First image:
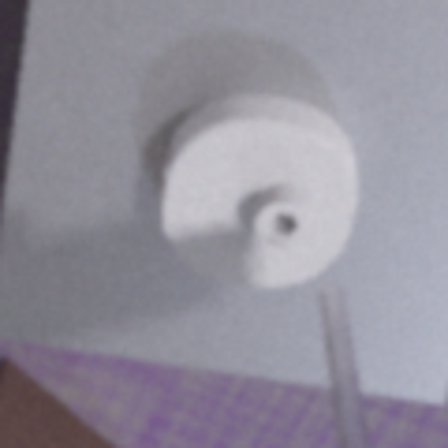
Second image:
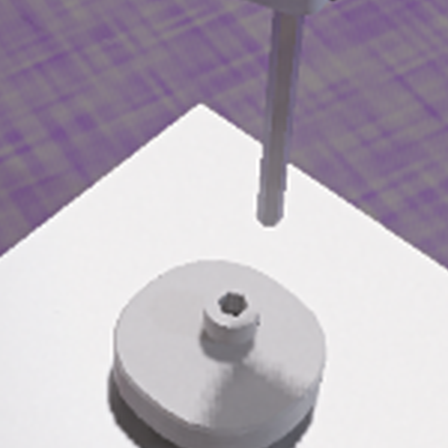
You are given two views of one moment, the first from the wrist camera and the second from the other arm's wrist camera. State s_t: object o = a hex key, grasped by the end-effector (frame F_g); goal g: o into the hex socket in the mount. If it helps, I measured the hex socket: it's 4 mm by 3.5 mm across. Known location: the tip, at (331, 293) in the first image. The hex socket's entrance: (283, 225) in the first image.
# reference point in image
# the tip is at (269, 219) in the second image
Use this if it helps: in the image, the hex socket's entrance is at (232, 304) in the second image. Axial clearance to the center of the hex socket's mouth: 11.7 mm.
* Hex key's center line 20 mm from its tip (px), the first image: (349, 413)
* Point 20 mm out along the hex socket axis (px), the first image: (284, 337)
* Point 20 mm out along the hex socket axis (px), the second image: (243, 202)
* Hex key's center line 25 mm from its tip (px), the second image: (284, 56)
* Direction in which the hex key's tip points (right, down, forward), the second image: [0.07, 0.61, 0.79]
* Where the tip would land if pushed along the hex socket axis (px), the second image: (261, 276)
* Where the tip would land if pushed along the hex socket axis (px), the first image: (328, 230)
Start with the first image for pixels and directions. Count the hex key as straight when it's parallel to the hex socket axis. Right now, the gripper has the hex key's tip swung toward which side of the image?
Left
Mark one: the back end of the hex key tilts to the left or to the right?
right
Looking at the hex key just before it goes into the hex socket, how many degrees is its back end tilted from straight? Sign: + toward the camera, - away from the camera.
+3°
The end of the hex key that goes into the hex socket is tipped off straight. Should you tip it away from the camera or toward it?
toward
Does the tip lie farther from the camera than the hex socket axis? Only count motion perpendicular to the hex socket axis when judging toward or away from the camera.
Yes
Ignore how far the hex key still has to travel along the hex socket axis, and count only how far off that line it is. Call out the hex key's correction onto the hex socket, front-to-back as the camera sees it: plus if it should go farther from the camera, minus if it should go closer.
-1 mm
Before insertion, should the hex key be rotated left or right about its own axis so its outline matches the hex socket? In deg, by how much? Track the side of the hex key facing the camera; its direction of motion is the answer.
Can't tell exactly from this view: somewhere between 10 deg left and 22 deg right. I'd look again from closer, or from another side.
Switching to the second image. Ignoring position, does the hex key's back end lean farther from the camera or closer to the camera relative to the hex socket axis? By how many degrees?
Farther, 5 deg
